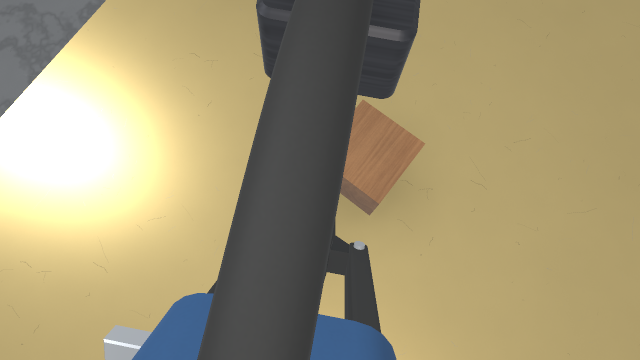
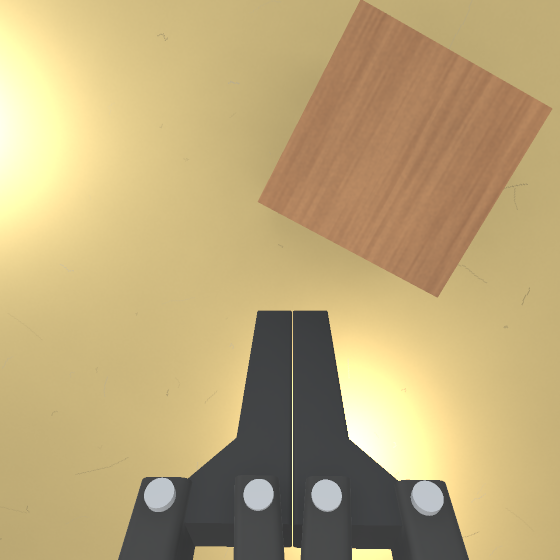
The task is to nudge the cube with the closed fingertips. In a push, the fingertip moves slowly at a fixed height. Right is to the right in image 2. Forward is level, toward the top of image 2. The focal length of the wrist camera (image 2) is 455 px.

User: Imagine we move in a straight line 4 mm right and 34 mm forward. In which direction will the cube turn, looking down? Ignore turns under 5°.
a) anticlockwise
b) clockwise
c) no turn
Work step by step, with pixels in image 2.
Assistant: The push goes from [292, 326] to [313, 175].
In image 2, it goes mostly up.
The center of mass is at [380, 164]. Projected to the push's height, it's at [390, 160].
The push's line passes left of the center of mass.
Pushing up, left of the center of mass, turns it clockwise.
Answer: b
